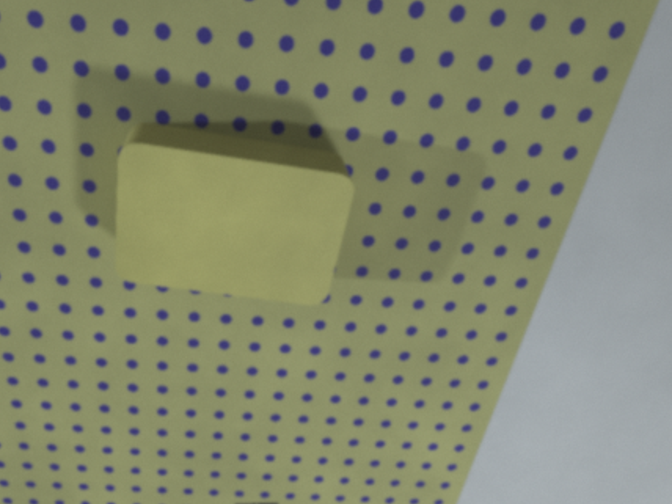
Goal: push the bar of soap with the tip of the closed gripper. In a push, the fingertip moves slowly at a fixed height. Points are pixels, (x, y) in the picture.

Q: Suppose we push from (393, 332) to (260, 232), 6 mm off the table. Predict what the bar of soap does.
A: It slides along with almost no turn.
